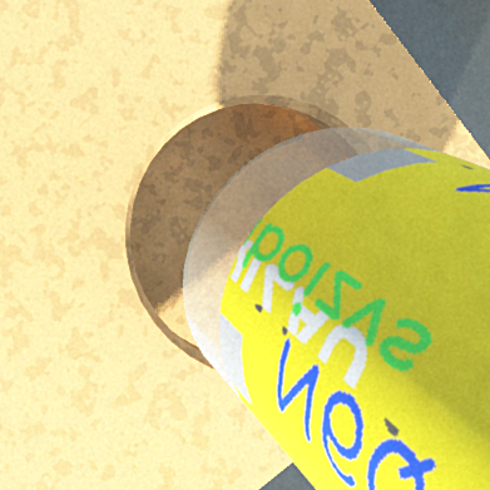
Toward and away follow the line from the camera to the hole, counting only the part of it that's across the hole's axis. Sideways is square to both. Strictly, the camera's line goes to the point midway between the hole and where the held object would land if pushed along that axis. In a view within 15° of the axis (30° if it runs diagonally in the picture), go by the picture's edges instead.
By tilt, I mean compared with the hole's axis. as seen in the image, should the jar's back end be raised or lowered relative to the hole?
it should be raised.
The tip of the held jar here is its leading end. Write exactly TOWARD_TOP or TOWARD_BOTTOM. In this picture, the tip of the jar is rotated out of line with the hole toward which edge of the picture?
TOWARD_TOP
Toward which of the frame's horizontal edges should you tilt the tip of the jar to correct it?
Toward the bottom edge
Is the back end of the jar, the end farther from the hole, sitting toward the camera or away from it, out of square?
Away from it
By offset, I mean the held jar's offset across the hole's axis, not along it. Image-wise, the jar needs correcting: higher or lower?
Higher
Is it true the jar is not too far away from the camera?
No
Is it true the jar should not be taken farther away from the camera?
Yes
